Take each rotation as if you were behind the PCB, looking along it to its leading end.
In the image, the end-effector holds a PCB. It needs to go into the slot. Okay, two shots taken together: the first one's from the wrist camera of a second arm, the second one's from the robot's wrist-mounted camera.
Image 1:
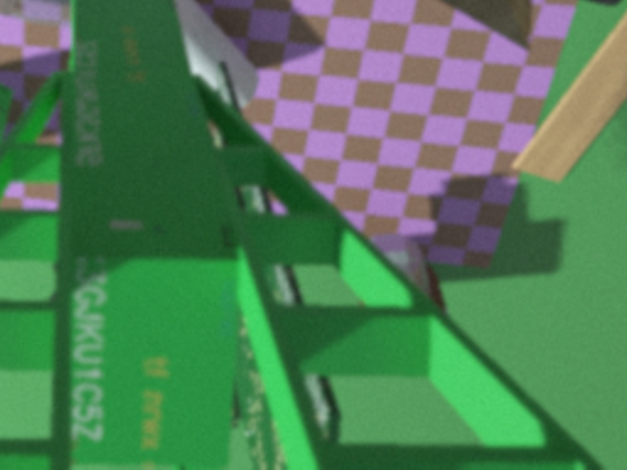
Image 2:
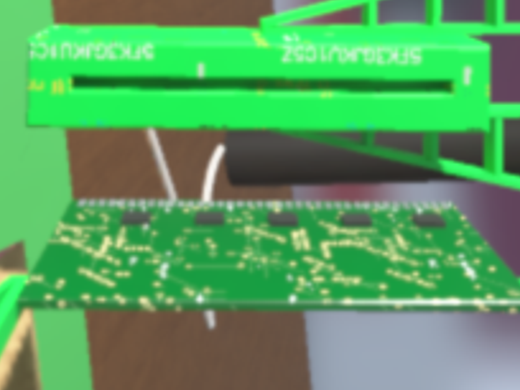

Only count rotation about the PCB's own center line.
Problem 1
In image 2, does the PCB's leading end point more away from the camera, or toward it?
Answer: away
